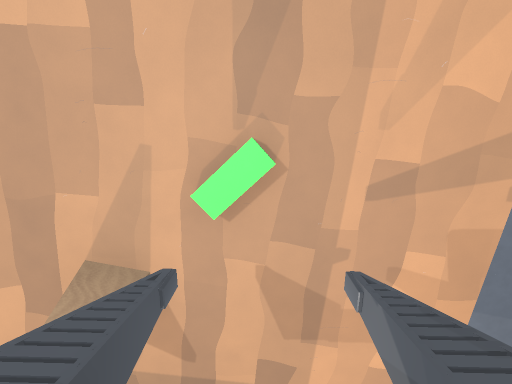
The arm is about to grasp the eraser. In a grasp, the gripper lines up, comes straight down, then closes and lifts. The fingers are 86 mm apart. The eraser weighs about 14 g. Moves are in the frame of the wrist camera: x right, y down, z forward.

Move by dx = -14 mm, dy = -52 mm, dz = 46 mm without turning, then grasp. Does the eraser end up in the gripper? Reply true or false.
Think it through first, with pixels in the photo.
Open fingertips: [179, 181] and [299, 182]
Their height above the table: 6 mm
Way in: clear.
The fingers overlap it by 7 mm from their tips.
Width at the pads: 40 mm
Once gripped, the pads press on it about 10° from head-on.
Weight: about 14 g
Center of mass: [233, 178], 4 mm horizontally from the middle of where it's gripped
The pads can hold that.
Answer: true
